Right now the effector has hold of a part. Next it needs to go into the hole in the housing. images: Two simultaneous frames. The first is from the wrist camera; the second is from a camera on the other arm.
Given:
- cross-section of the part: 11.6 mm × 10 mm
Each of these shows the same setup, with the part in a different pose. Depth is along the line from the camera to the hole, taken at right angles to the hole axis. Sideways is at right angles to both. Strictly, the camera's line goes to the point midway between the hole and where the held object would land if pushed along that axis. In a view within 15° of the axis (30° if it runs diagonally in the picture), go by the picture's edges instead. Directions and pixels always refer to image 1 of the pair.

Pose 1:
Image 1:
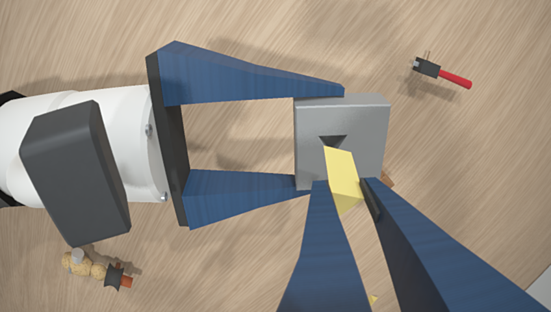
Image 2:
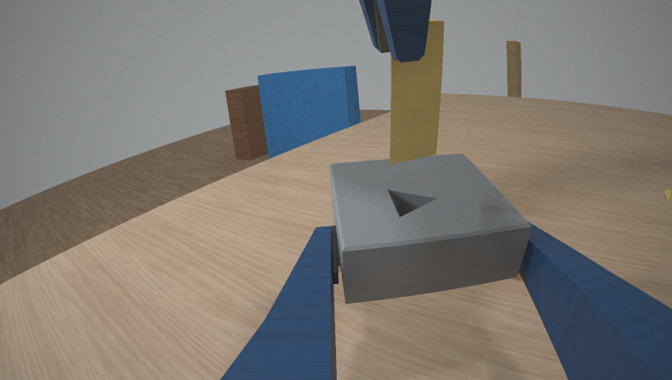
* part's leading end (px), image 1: [334, 156]
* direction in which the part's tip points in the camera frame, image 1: [0.07, -0.52, 0.85]
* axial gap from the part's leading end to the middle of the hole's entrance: 13 mm

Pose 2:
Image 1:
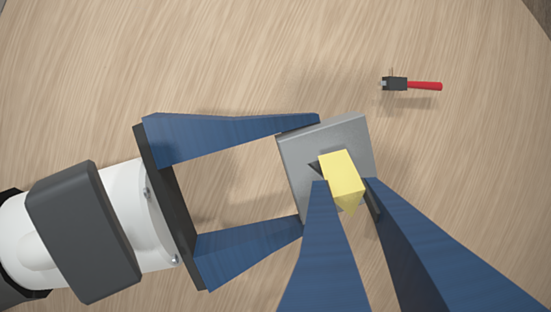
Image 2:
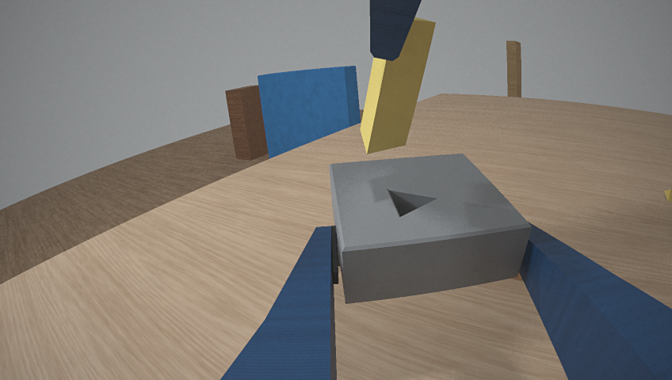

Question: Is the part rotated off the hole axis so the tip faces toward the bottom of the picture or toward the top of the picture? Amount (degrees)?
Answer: up, 13°
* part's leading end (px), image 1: [333, 159]
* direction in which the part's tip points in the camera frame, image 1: [-0.01, -0.45, 0.89]
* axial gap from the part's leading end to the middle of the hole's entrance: 14 mm

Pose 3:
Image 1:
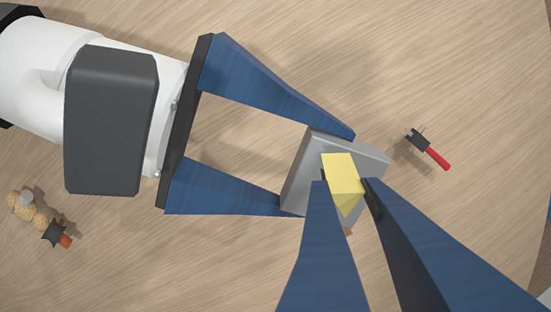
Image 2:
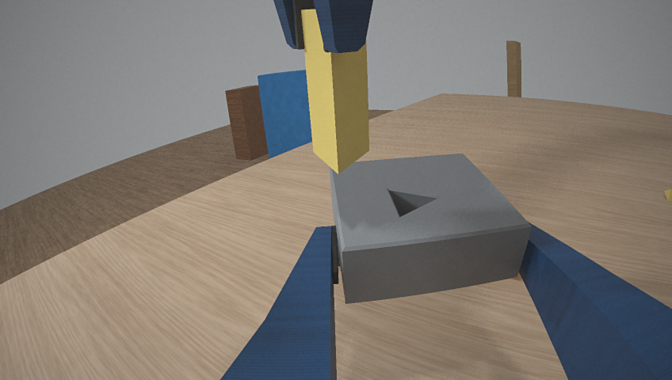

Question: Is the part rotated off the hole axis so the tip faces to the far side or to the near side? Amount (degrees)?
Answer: far side, 1°
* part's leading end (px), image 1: [334, 160]
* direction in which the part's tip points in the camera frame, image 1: [0.05, -0.44, 0.90]
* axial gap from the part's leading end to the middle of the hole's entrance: 16 mm

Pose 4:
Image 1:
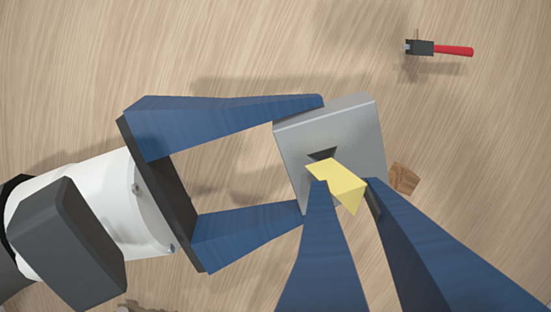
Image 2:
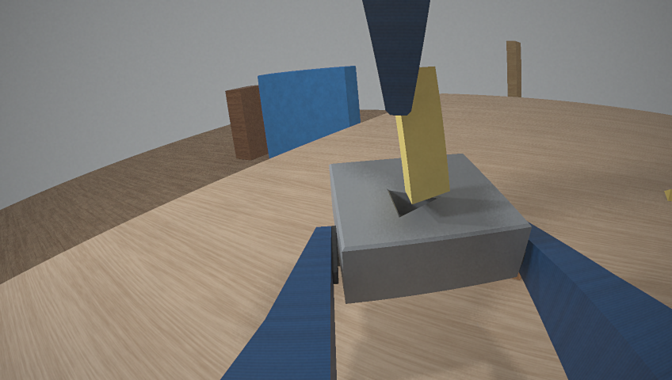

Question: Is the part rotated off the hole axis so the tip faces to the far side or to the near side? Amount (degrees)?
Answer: far side, 5°
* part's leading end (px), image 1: [319, 169]
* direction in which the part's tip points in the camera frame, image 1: [-0.22, -0.29, 0.93]
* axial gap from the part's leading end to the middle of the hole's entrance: 3 mm
